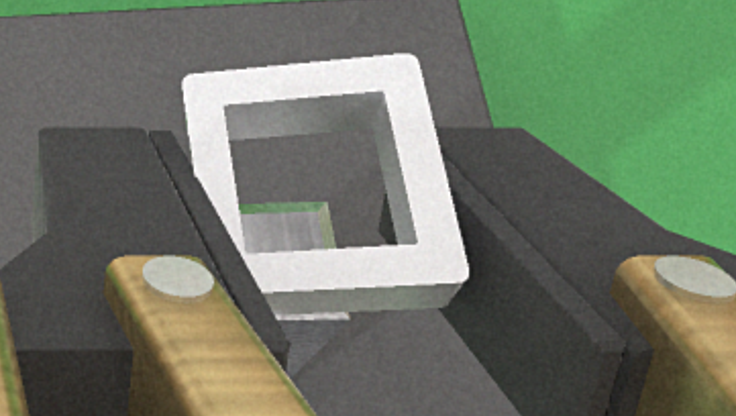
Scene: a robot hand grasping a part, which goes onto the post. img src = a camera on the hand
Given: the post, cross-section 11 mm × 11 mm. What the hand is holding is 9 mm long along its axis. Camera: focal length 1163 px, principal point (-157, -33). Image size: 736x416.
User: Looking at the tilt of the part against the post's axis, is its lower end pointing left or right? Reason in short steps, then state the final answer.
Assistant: Lower end at (309, 203)
10 mm back along its center line: (316, 167)
If it were straight, that would be at (334, 163)
The difference has a component of 18.0 px left
At about 13.25 px/mm, that's 18.0 / 13.25 = 1.4 mm
Its upper end leans asin(1.4 / 10) = 8° that way, so its lower end points right
Final answer: right

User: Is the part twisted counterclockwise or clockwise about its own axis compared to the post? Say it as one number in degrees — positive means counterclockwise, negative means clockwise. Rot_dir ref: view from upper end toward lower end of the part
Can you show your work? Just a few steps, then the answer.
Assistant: Across its lower end, its midline runs from (198, 211) to (426, 195)
Matched to the post, that would run from (198, 211) to (426, 195)
So it's rolled about 0°
Final answer: 0

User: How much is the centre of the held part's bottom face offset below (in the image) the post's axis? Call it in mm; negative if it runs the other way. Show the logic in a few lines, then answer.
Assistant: Lower end at (309, 203), post at (279, 256)
Gap along the axis ≈ 9.4 mm
Pushed straight on, it lands at (289, 235)
Its miss has a component of 20.9 px up in the image
Scale that way ≈ 10.85 px/mm
Offset = 20.9 / 10.85 = 1.9 mm
Final answer: -1.9
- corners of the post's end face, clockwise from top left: (227, 214), (317, 211), (334, 300), (240, 301)
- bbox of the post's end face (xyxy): [227, 211, 334, 301]
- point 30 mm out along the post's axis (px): (353, 139)
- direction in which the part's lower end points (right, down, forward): [0.28, 0.46, 0.84]
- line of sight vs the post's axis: 19°
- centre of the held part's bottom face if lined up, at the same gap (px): (298, 226)
